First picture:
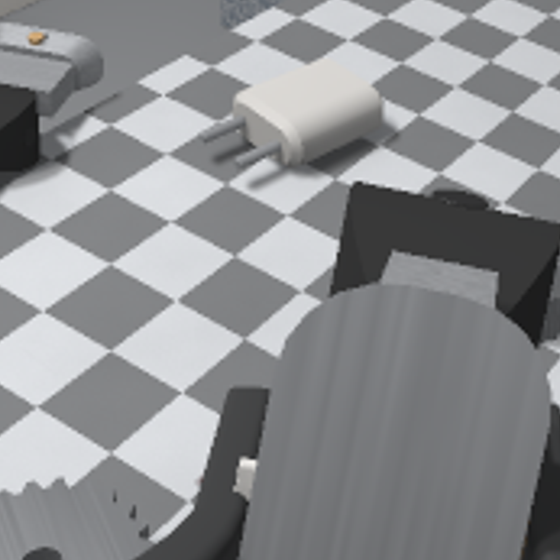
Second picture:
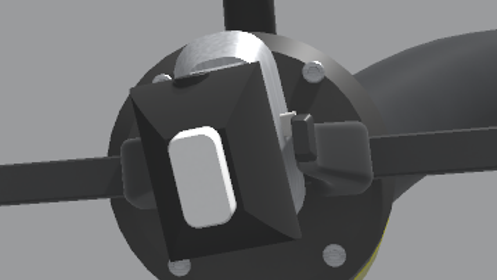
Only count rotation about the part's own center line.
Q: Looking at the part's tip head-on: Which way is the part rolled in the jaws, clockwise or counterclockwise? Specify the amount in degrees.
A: Counterclockwise, 7.1 degrees
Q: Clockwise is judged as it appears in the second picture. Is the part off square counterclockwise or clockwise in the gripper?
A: Counterclockwise
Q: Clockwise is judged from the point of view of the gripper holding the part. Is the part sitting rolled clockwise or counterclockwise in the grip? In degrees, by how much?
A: Clockwise, 7.1 degrees
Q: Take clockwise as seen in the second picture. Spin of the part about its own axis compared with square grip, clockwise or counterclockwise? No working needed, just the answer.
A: Counterclockwise
